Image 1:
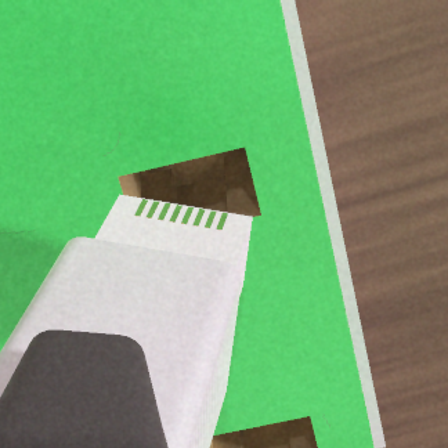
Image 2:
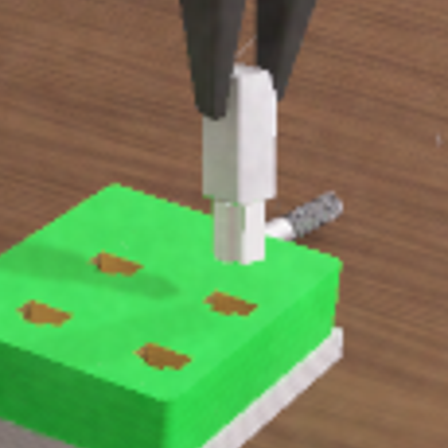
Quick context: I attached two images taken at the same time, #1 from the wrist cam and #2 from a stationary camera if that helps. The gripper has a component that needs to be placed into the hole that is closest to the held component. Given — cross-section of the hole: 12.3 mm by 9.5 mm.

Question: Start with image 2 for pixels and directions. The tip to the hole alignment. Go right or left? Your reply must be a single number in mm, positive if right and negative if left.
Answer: -0.6
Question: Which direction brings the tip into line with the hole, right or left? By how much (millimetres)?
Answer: left, 0.6 mm
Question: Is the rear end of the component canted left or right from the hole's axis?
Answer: left
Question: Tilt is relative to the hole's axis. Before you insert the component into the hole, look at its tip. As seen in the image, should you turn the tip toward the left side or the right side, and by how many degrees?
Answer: The left side, 5 degrees
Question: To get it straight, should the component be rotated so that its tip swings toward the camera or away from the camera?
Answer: Away from the camera
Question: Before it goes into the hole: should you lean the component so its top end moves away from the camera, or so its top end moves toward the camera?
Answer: toward
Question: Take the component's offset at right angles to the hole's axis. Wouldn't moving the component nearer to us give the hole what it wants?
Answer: Yes
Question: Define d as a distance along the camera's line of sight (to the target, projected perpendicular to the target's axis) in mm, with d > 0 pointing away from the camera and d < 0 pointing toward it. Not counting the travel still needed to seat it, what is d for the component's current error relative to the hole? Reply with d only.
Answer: 1.9
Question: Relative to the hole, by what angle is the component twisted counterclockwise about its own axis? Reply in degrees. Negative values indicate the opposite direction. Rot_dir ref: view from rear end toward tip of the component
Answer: -20
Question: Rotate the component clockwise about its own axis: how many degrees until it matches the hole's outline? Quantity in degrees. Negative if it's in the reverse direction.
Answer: -20
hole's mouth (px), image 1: (190,196)
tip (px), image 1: (182,239)
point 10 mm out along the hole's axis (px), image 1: (191,246)
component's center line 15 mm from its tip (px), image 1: (148,318)
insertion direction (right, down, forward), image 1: [-0.01, -0.58, 0.81]
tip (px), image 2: (238,256)
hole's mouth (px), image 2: (230,303)
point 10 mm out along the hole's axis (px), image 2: (234,267)
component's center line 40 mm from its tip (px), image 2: (239,94)
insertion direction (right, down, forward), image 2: [-0.11, 0.89, 0.44]
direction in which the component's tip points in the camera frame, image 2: [-0.02, 0.96, 0.28]
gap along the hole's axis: 11.9 mm
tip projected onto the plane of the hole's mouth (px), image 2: (233,300)
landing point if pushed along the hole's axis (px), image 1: (182,178)
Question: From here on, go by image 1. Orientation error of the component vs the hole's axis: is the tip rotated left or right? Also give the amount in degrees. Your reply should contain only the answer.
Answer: right, 10°
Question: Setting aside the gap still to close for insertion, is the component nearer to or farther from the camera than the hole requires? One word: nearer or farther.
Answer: nearer
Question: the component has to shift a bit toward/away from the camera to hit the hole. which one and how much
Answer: away, 1.8 mm
